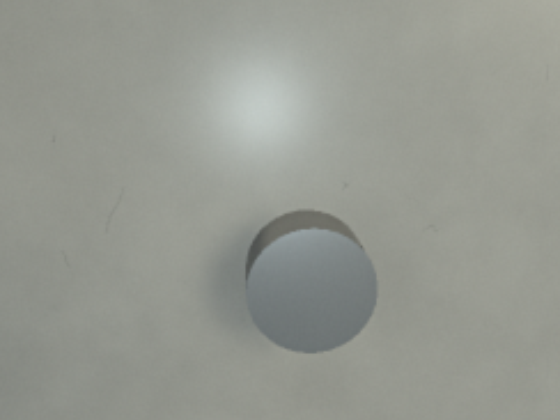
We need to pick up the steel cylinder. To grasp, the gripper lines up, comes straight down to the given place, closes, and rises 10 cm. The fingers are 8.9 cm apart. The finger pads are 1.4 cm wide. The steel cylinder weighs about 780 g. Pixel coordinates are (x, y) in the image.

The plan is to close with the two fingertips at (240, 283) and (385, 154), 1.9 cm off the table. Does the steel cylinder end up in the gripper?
No.
